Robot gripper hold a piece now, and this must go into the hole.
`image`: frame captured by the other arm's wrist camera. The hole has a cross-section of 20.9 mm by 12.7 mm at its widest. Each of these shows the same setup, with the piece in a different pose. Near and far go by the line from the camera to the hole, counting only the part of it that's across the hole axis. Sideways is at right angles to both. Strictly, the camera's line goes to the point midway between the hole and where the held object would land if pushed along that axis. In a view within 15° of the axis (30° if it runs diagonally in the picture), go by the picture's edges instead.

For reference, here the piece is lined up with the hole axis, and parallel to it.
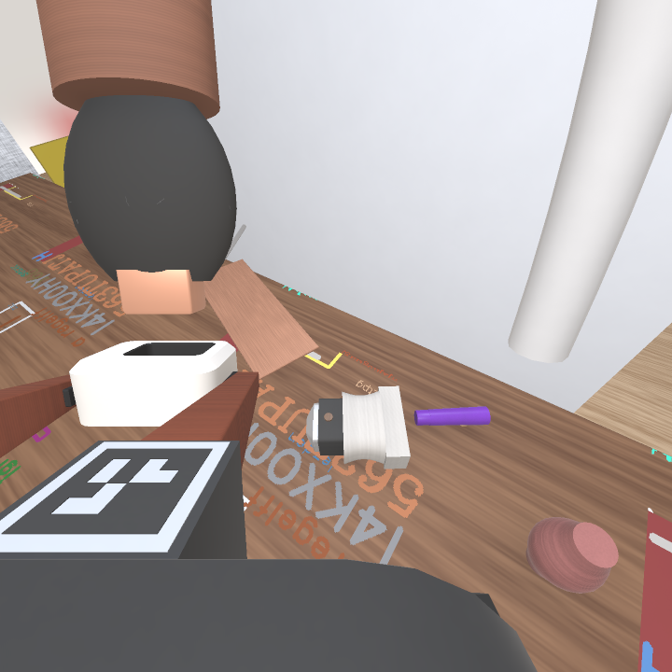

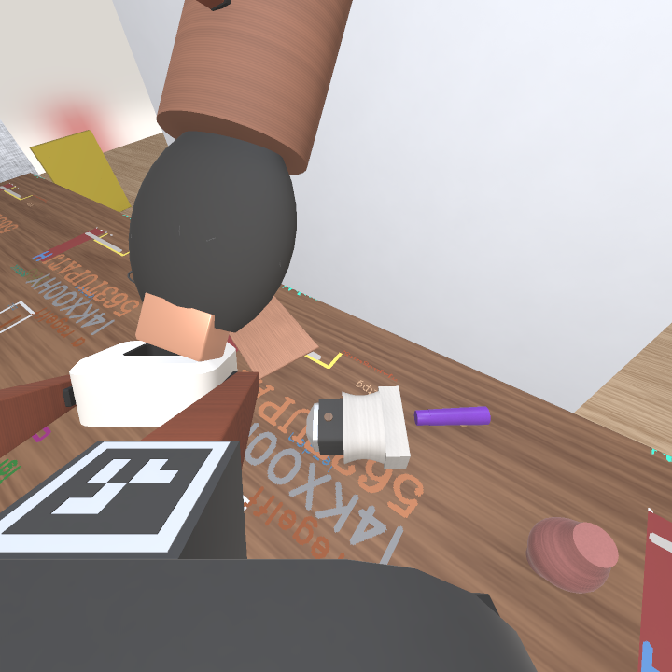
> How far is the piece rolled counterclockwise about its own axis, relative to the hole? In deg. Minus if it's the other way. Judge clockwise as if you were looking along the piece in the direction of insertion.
-13.2
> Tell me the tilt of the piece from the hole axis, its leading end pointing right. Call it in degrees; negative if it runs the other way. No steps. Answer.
-18.9
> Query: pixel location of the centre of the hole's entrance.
[171, 348]
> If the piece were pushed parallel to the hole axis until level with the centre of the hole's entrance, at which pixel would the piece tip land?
[181, 361]
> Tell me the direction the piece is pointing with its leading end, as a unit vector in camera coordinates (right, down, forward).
[-0.29, 0.95, 0.10]
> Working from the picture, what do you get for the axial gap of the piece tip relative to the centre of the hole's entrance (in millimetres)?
3

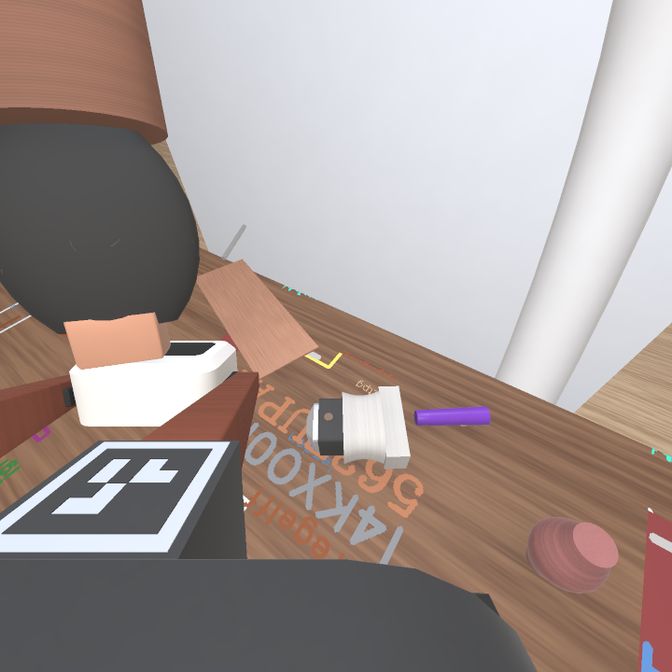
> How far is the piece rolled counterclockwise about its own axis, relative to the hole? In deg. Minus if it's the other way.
+15.9
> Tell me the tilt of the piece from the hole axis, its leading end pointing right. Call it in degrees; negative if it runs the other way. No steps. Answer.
+4.2
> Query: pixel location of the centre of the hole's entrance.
[171, 348]
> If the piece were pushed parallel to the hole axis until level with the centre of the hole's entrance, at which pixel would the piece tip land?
[129, 361]
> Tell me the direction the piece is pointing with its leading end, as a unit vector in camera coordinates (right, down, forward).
[0.07, 0.96, 0.28]
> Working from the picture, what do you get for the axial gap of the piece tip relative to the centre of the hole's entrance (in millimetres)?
1

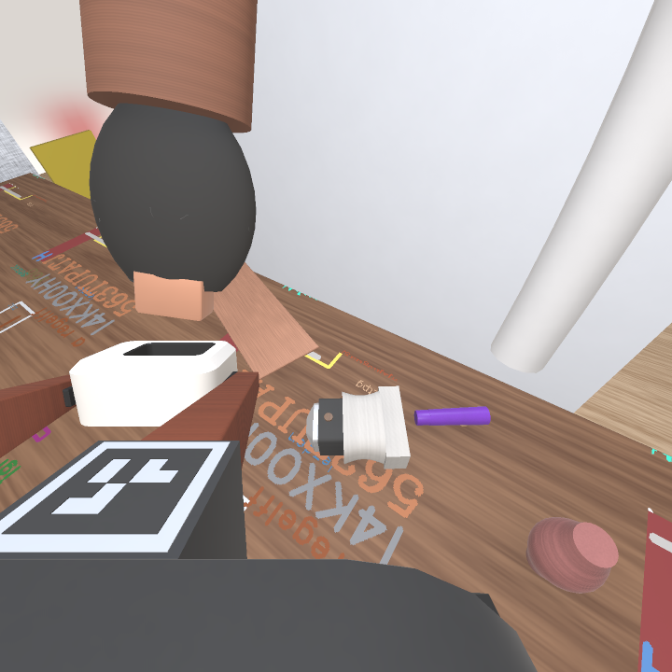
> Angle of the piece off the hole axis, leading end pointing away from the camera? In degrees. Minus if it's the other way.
+8.8
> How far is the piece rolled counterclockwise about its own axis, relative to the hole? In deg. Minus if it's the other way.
0.0
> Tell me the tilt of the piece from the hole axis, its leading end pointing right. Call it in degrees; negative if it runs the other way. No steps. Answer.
-5.1
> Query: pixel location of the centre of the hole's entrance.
[171, 348]
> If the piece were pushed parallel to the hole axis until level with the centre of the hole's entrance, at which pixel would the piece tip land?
[180, 343]
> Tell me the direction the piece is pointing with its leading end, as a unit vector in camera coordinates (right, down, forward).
[-0.15, 0.93, 0.34]
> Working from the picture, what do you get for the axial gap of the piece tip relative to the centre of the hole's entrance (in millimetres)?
10
